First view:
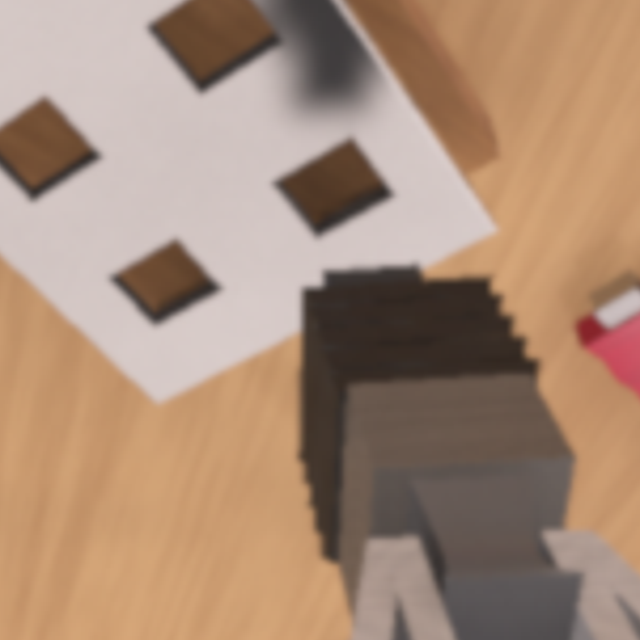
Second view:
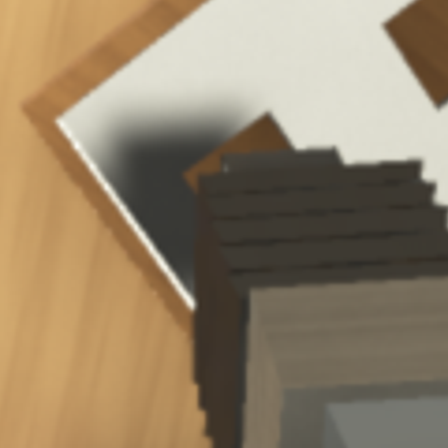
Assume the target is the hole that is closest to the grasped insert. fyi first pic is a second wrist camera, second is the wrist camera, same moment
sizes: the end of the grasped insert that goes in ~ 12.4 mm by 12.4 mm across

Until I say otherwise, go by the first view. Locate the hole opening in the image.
(333, 189)

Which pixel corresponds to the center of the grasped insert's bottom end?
(367, 309)

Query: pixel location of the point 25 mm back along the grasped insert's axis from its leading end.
(400, 398)

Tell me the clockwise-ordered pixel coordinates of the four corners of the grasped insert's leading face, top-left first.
(323, 270), (415, 264), (409, 346), (320, 352)

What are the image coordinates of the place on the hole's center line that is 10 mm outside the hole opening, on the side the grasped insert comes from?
(340, 235)

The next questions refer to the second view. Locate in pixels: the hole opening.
(254, 183)

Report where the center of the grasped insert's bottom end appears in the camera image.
(274, 200)

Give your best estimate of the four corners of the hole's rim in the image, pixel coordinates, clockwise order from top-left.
(182, 174), (268, 109), (326, 193), (241, 256)

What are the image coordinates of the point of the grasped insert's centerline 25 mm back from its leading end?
(314, 306)

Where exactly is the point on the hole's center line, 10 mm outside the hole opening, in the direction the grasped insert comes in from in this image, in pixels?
(270, 192)

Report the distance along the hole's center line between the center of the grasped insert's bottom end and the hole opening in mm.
24.3 mm

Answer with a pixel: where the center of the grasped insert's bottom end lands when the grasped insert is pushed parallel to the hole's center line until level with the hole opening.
(236, 180)

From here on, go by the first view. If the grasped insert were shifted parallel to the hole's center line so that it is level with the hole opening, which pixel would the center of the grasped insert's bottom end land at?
(349, 191)

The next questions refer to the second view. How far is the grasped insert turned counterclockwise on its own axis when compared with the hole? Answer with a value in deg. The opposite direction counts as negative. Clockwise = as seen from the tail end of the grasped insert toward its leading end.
-34

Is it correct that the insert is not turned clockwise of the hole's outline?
No

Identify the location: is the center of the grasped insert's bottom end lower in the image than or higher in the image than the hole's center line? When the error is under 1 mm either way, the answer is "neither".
neither

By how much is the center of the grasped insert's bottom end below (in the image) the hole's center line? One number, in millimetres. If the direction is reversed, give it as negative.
-0.4

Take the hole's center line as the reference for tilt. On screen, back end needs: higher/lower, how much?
Higher, 18°

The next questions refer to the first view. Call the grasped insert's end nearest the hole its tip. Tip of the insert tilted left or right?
Left

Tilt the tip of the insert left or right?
Right
